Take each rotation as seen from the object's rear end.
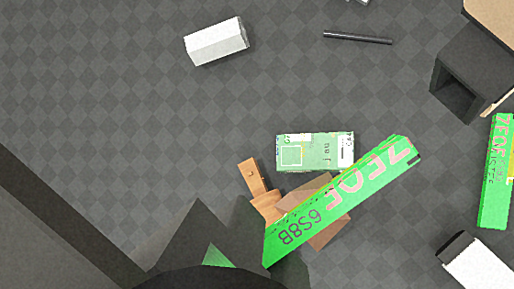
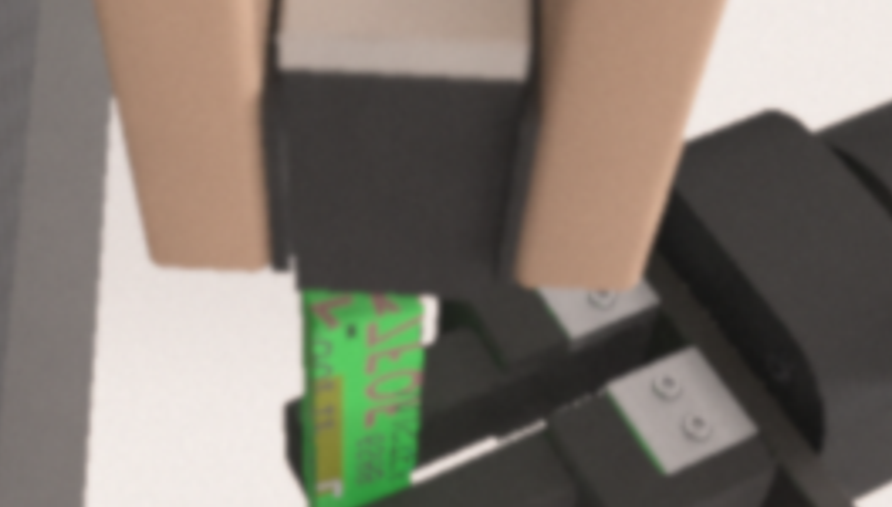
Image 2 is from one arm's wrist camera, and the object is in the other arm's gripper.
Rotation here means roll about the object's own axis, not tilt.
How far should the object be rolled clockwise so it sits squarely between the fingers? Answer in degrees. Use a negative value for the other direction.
9
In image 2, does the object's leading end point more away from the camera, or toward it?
toward
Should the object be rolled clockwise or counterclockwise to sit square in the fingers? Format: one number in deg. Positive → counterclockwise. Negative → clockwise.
-9
